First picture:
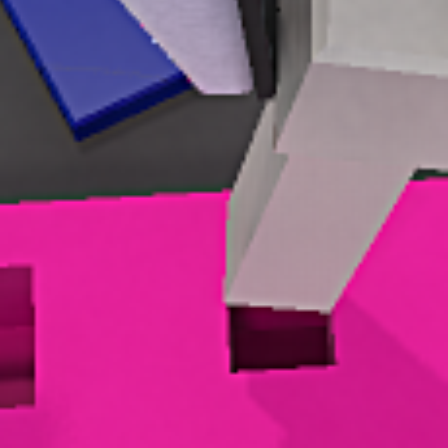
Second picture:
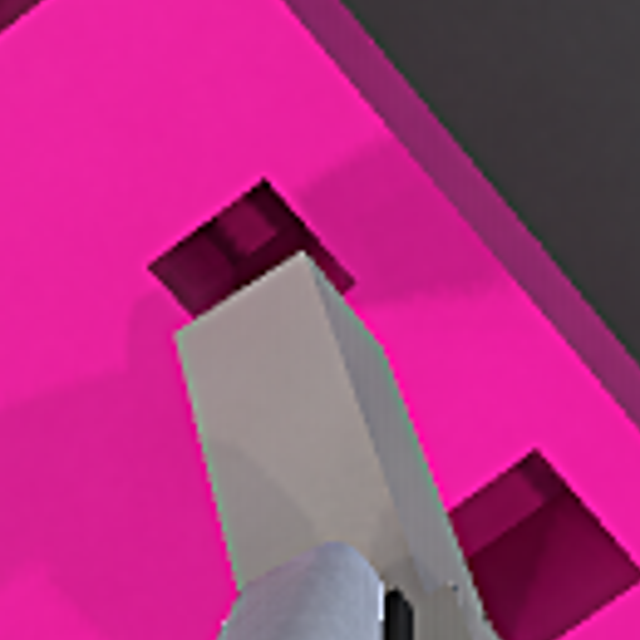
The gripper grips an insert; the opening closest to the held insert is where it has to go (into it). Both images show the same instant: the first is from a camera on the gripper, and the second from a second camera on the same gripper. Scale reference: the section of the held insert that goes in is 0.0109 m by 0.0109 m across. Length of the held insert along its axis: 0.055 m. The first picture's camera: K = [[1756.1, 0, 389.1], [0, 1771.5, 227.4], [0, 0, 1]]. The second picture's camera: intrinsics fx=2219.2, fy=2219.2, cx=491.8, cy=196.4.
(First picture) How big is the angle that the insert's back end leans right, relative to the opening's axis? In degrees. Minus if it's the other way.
11
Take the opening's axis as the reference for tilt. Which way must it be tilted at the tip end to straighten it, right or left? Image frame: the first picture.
right
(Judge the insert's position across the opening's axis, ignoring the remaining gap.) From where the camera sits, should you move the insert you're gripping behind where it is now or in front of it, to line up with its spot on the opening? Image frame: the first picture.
In front
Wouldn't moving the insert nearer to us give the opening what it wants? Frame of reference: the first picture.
Yes
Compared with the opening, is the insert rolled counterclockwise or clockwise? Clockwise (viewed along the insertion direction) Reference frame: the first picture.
clockwise
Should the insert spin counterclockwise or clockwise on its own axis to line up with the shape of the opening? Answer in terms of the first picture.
counterclockwise
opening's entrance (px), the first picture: (280, 318)
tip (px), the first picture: (278, 257)
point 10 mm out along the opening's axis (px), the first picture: (279, 286)
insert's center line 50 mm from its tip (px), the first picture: (398, 12)
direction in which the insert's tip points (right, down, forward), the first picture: [-0.24, 0.39, 0.89]
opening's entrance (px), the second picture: (252, 275)
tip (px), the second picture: (280, 341)
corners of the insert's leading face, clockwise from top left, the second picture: (173, 333), (303, 249), (383, 348), (257, 429)
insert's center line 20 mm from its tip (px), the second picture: (336, 517)
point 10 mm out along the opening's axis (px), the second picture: (257, 332)
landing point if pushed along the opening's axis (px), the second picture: (271, 262)
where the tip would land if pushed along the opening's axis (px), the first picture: (280, 303)
